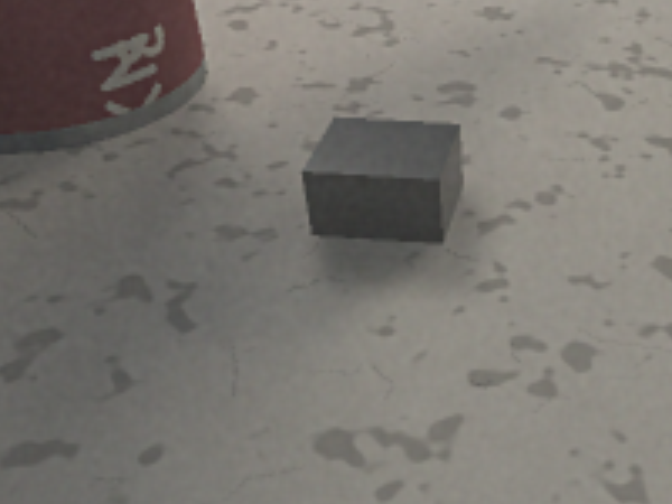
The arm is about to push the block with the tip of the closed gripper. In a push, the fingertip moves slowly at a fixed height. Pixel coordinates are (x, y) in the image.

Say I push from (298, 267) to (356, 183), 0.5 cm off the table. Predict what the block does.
It slides, and turns clockwise by about 40° (seen from above).
